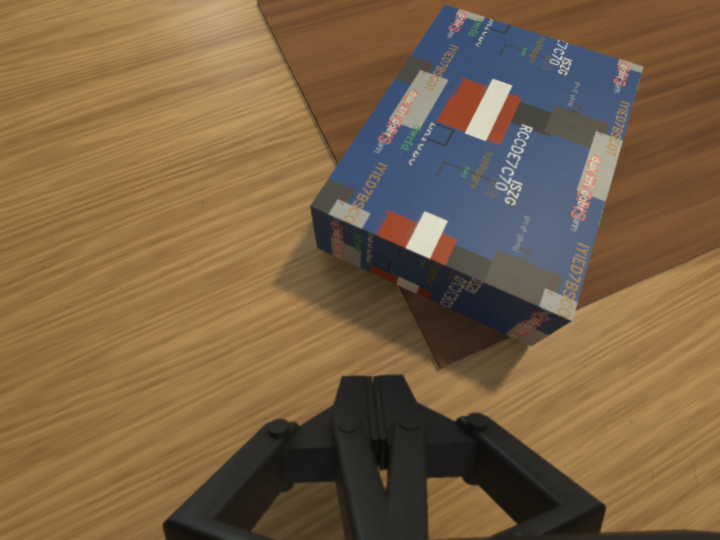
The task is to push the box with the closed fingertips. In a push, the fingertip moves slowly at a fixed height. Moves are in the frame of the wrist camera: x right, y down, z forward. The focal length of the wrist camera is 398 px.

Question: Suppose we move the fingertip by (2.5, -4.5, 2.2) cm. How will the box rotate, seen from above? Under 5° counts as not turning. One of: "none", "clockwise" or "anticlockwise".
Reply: none

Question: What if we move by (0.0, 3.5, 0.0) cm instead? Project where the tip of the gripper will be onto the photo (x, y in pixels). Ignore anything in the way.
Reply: (372, 515)

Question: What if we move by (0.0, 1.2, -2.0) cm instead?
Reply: (375, 468)
